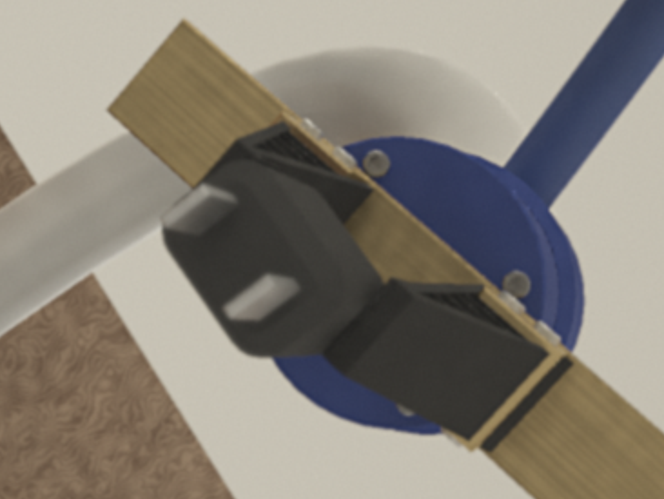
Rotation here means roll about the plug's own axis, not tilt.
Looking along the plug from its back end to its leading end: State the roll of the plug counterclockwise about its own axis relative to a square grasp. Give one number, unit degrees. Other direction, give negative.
12
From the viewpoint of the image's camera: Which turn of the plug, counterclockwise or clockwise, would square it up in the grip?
Counterclockwise
